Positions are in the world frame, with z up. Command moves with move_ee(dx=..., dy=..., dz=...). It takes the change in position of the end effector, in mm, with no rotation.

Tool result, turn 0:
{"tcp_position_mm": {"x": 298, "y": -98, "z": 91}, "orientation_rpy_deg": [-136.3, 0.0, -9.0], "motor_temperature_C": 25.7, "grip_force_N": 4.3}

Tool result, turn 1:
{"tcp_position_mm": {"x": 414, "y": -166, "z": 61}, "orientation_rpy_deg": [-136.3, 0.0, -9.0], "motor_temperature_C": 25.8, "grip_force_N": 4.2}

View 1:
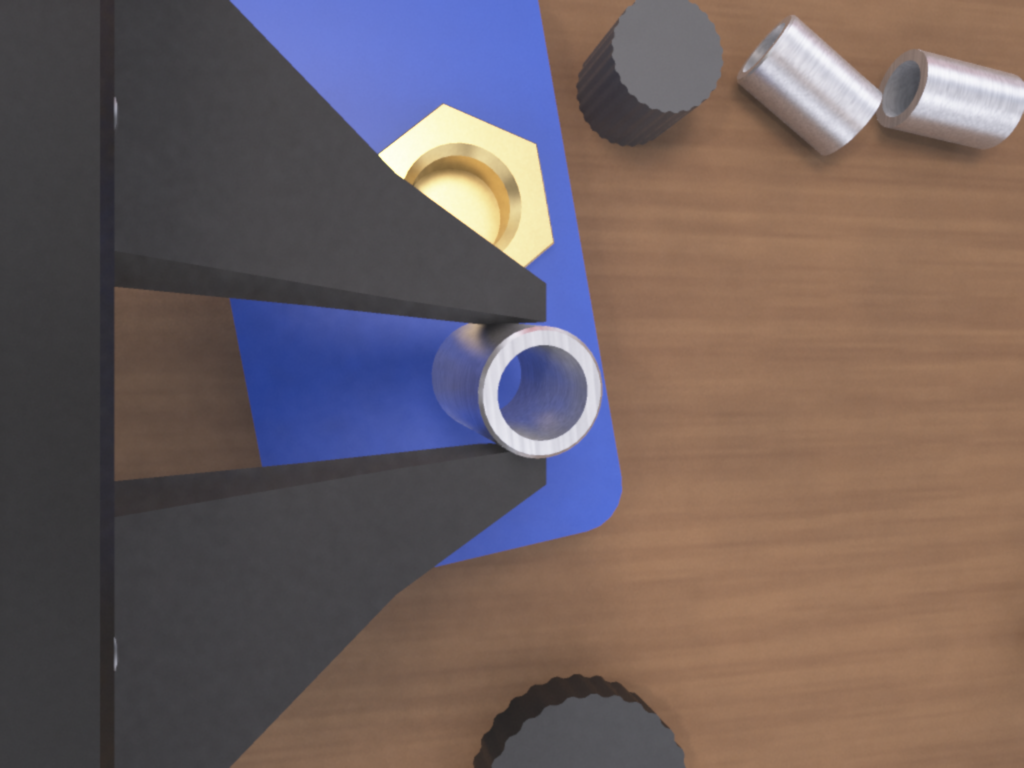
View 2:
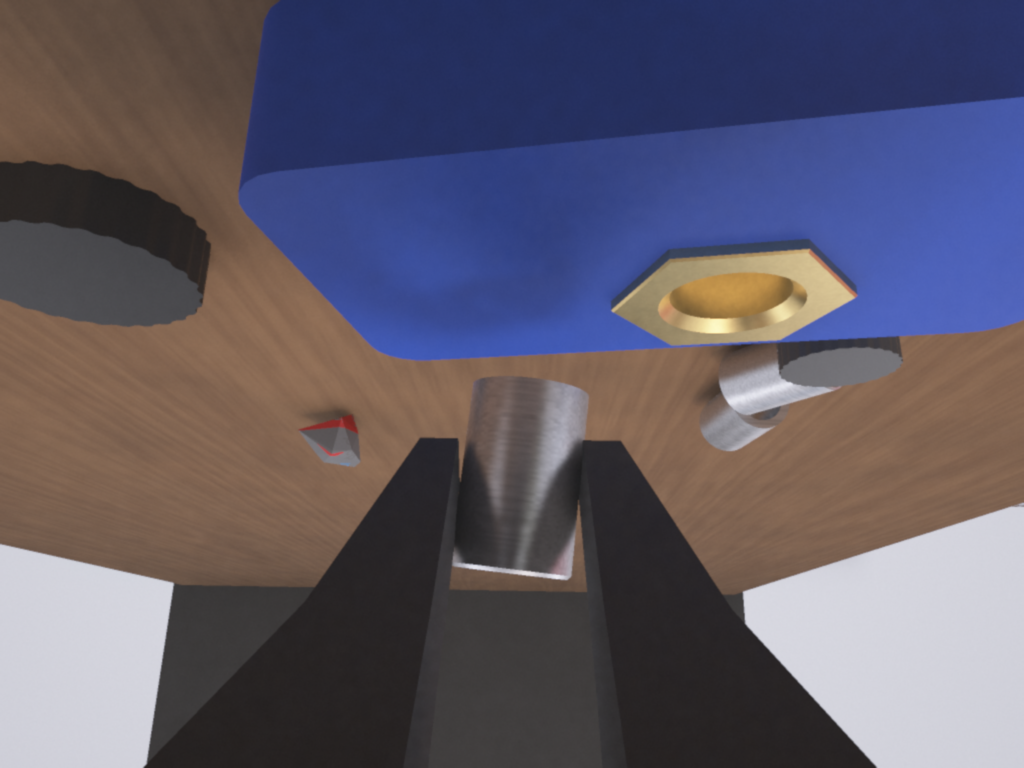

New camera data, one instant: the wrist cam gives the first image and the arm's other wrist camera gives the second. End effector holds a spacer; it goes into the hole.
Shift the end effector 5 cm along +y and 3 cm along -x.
move_ee(dx=-30, dy=50, dz=0)
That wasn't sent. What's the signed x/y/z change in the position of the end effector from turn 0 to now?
{"x": 116, "y": -68, "z": -30}
